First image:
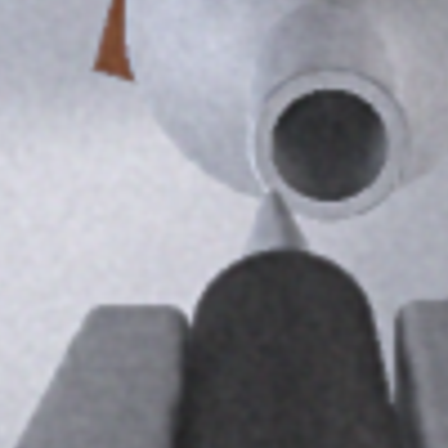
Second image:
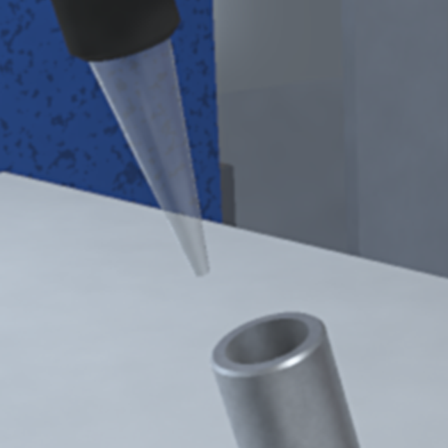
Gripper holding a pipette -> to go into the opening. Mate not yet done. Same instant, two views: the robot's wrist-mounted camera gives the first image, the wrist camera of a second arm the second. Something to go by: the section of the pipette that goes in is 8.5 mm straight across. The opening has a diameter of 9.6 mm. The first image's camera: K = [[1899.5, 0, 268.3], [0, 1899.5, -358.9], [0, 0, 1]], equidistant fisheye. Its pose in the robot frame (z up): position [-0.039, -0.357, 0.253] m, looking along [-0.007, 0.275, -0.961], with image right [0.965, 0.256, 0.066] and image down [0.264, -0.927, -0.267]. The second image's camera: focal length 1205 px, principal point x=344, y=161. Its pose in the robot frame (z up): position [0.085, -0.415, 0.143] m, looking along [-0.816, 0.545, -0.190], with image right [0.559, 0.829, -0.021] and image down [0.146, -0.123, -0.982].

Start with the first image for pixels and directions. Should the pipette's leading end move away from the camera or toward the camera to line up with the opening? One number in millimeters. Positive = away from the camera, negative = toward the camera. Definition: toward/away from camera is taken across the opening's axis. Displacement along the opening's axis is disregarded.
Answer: -1.8

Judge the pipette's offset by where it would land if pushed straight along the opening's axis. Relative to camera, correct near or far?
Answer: Near

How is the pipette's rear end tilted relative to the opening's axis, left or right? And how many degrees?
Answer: Right, 2°

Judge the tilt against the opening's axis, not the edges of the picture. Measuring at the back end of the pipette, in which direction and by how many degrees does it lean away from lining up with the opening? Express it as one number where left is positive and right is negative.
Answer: -2°

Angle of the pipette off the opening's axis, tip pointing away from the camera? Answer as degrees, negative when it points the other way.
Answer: -2

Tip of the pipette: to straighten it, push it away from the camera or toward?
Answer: Away

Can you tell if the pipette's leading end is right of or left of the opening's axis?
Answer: Left

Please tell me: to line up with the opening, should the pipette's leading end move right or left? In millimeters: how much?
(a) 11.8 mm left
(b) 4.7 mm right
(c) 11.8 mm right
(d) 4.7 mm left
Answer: b
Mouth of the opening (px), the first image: x=329, y=145
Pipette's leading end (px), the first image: x=271, y=200
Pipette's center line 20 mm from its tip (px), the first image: x=279, y=292
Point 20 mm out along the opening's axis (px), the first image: x=336, y=217
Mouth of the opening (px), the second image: x=266, y=340
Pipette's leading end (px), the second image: x=202, y=272
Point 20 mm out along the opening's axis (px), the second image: x=215, y=174
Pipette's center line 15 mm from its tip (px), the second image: x=161, y=147
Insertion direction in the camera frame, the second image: [0.24, 0.91, 0.33]
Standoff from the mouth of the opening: 9.0 mm
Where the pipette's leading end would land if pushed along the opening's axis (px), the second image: x=225, y=344
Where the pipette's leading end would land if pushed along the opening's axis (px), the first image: x=272, y=169
